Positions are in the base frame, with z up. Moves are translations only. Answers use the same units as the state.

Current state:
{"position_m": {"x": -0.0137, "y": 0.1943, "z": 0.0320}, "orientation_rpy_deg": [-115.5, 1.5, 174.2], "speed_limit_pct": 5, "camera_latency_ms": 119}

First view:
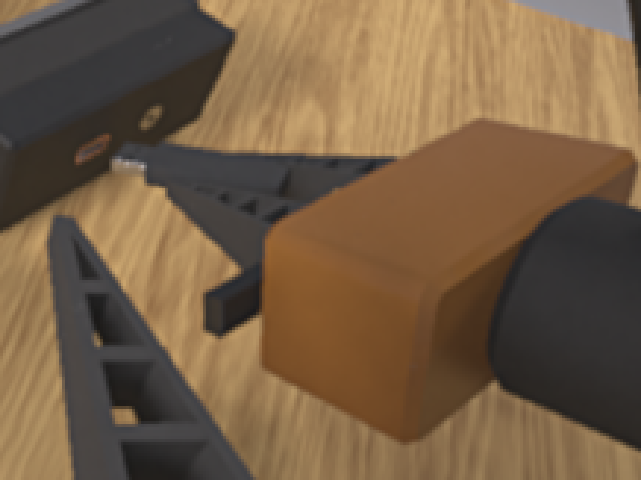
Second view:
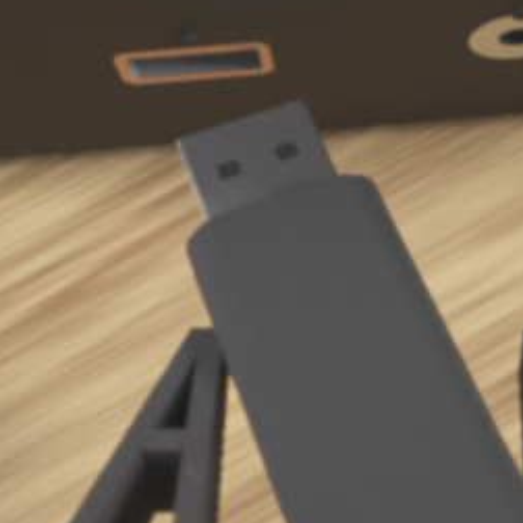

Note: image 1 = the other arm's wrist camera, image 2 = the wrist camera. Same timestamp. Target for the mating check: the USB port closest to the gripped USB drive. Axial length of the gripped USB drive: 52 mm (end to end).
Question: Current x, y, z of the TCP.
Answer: {"x": -0.0137, "y": 0.1943, "z": 0.0320}
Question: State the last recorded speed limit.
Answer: 5%
